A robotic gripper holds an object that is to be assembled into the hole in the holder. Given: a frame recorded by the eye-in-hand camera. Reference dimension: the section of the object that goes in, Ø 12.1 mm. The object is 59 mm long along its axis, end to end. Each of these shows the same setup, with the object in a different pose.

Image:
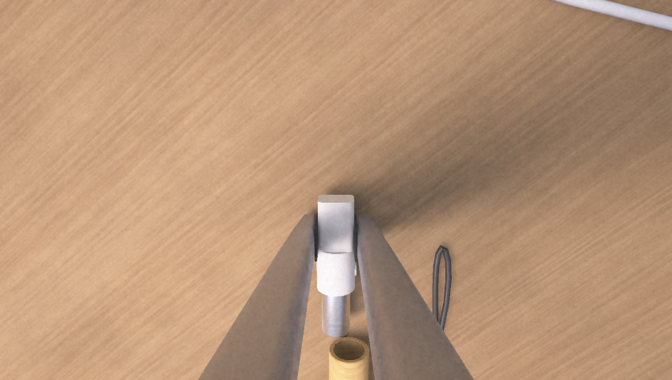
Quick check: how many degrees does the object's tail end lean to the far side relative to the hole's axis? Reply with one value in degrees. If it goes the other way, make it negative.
0

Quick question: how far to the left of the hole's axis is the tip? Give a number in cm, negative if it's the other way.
0.57

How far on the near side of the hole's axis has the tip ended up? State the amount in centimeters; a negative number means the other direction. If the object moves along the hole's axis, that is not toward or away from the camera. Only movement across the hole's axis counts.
-0.12

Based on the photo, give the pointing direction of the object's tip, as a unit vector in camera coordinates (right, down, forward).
[0.00, 0.97, 0.24]

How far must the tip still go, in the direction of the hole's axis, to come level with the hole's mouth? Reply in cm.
0.91 cm

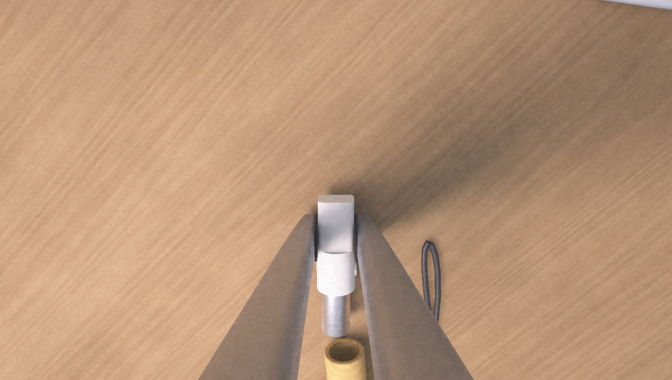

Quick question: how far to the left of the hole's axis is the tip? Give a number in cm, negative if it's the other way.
0.27

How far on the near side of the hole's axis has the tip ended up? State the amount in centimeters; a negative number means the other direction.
-0.07

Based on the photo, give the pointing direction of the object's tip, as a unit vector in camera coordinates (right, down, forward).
[0.00, 0.97, 0.24]

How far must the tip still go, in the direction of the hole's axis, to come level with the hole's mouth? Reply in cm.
1.06 cm

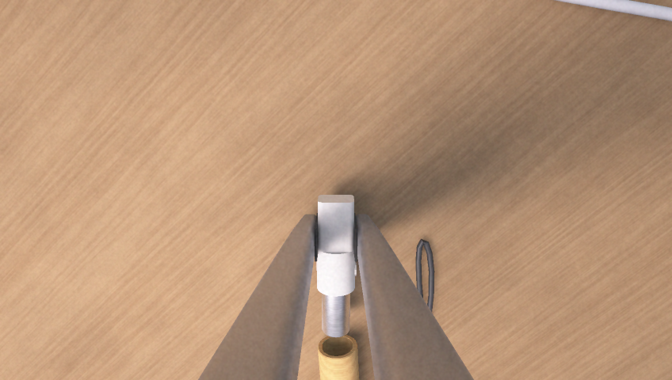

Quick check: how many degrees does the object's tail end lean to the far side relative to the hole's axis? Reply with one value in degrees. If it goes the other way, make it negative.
0

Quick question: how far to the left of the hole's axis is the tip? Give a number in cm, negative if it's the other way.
0.02

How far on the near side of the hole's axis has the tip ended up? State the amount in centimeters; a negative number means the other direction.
0.19

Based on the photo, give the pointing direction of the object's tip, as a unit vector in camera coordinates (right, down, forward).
[0.00, 0.97, 0.24]

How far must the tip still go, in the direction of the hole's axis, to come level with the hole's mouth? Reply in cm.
0.96 cm

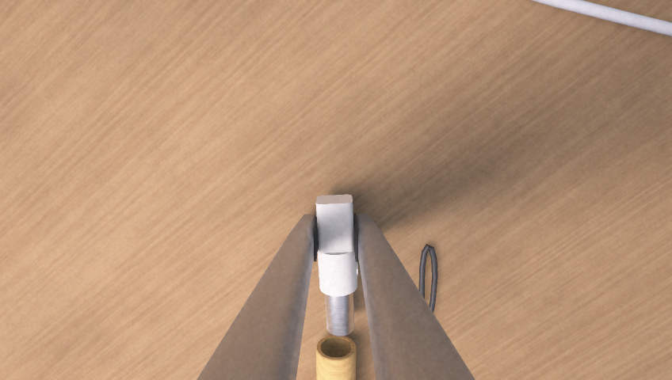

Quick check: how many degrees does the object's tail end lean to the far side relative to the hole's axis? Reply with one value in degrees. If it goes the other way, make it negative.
-2

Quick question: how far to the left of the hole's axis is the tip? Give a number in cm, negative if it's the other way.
-0.20

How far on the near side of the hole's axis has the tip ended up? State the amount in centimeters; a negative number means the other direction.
-0.09

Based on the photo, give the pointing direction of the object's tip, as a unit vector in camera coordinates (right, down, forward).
[0.05, 0.96, 0.27]

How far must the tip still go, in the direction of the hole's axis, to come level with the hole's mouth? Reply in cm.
0.90 cm

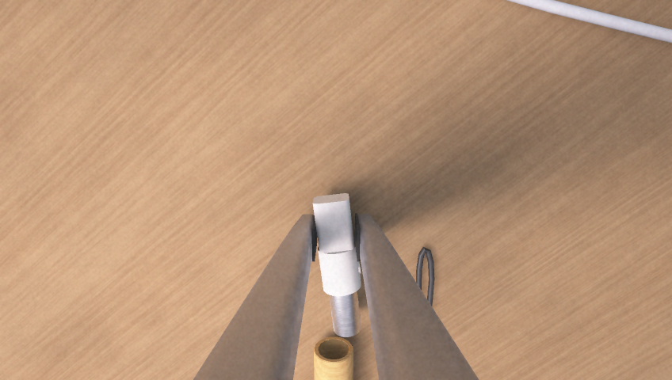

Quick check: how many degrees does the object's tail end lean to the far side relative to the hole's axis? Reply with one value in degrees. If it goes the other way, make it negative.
0

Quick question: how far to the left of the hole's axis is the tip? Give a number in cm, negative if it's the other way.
-0.61

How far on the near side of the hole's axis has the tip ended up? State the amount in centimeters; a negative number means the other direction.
0.16

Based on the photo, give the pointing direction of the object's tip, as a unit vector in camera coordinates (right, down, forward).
[0.12, 0.97, 0.23]

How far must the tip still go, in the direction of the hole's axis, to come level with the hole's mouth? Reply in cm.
1.12 cm

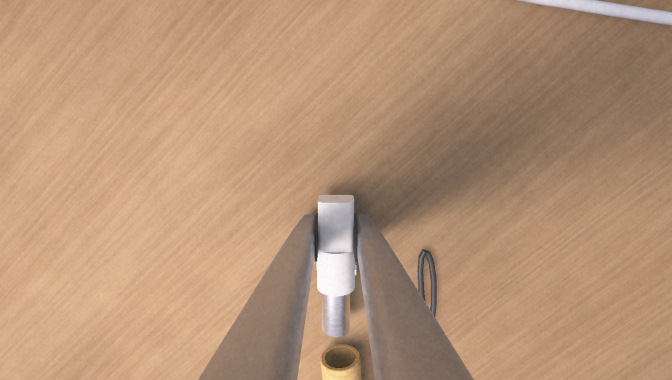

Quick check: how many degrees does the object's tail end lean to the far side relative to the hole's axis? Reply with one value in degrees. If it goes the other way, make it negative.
0

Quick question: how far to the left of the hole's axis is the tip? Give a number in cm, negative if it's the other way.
0.08

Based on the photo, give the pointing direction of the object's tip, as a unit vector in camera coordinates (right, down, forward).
[0.00, 0.97, 0.24]

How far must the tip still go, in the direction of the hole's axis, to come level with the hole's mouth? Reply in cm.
1.42 cm

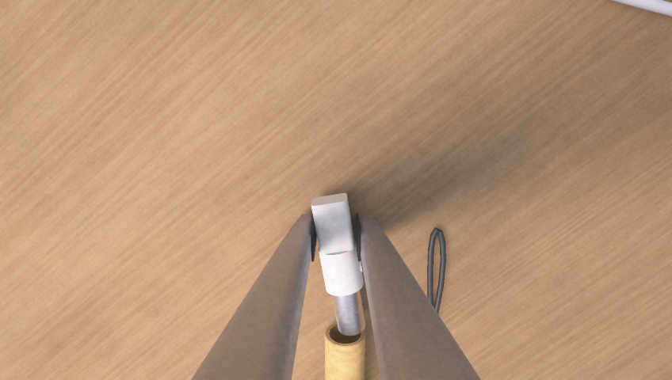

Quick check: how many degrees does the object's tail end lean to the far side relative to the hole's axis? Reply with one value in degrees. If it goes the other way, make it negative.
-1

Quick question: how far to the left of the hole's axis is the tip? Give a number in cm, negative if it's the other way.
-0.30

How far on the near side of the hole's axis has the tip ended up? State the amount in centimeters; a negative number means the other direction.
-0.12

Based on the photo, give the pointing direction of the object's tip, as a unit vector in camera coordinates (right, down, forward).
[0.16, 0.95, 0.25]

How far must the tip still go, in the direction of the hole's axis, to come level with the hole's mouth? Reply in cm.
0.22 cm

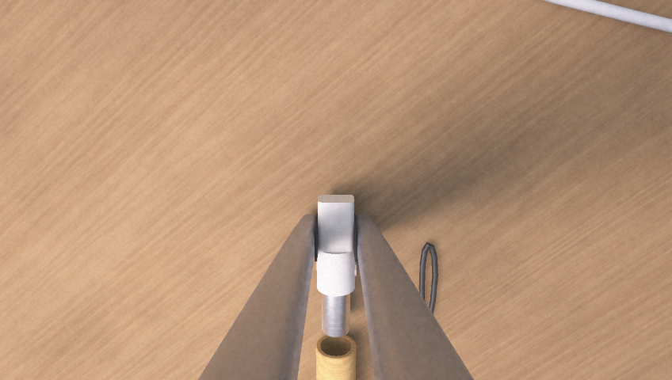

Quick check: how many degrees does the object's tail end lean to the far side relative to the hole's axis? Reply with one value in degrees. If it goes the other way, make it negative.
0

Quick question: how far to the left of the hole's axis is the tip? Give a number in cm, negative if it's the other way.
0.00

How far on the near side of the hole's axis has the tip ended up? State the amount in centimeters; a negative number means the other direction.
0.00

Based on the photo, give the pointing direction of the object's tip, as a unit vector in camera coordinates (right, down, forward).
[0.00, 0.97, 0.24]

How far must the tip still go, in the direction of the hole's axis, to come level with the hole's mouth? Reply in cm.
0.81 cm
